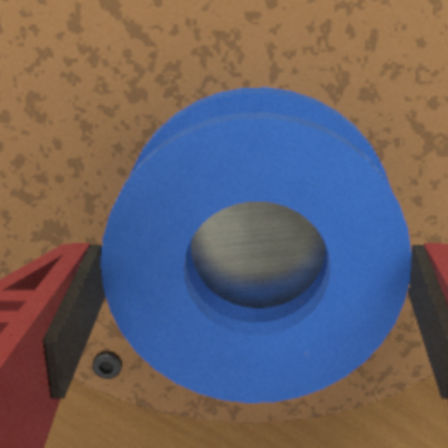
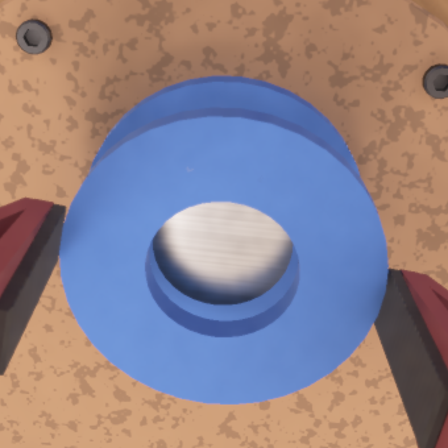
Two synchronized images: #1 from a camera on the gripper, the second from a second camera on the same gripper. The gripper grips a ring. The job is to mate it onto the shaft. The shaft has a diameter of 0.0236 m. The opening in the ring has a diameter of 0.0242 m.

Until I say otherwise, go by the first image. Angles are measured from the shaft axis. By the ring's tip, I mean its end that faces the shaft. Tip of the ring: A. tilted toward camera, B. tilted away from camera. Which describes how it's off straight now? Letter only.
B
